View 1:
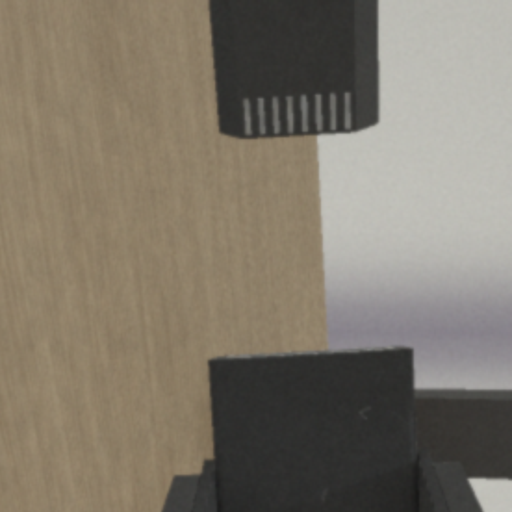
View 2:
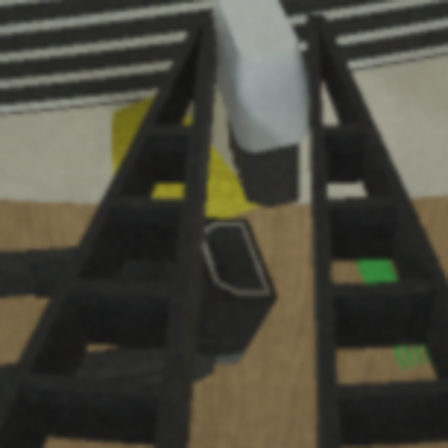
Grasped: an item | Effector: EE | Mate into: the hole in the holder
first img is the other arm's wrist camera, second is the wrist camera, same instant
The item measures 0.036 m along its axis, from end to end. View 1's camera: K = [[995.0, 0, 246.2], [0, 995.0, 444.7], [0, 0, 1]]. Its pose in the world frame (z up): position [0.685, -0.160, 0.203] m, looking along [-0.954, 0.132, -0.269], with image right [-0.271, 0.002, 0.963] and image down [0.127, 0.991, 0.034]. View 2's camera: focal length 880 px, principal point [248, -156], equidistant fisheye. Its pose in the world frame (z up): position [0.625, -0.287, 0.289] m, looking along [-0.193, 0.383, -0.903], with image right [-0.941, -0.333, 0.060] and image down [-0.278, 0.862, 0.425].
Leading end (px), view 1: [298, 128]
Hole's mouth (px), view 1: [309, 352]
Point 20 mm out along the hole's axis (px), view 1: [300, 169]
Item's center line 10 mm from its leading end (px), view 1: [294, 27]
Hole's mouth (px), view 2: [231, 257]
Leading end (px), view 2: [261, 173]
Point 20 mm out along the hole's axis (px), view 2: [266, 189]
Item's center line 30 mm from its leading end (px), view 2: [257, 47]
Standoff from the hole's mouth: 24.0 mm
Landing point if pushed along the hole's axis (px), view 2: [219, 257]
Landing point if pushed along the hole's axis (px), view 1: [309, 353]
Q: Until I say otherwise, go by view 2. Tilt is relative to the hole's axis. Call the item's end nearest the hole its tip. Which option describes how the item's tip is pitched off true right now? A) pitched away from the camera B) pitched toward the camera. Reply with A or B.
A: A
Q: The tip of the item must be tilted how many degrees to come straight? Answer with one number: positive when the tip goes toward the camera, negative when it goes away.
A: +13°
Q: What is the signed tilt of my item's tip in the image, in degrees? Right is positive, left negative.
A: 18°
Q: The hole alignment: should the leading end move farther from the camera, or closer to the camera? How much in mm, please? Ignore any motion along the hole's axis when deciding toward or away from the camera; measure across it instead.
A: Farther, 1.5 mm
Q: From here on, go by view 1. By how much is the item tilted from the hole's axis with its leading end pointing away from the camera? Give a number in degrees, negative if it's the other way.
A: 22
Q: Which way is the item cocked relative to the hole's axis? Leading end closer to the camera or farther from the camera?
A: Farther
